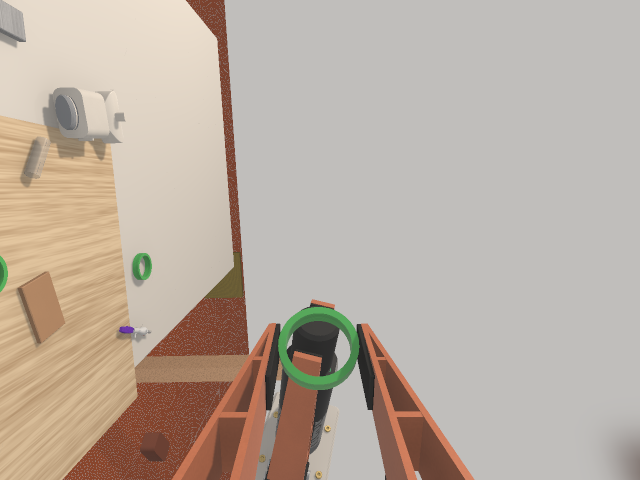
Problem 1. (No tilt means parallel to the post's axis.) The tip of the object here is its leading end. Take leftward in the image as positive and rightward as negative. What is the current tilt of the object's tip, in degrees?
-3.4°

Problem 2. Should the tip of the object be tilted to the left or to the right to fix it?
The tip should be tilted to the left.

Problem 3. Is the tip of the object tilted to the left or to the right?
The tip is tilted to the right.

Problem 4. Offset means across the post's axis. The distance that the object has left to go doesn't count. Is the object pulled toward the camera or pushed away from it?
pulled

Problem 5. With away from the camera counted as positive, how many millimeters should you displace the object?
32 mm

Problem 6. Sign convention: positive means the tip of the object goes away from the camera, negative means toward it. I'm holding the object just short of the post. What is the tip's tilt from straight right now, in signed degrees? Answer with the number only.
16.5

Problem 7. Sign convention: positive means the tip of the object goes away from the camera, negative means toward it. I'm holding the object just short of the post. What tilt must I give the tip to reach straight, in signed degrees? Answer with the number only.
-16.5

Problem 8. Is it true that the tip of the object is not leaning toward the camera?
Yes
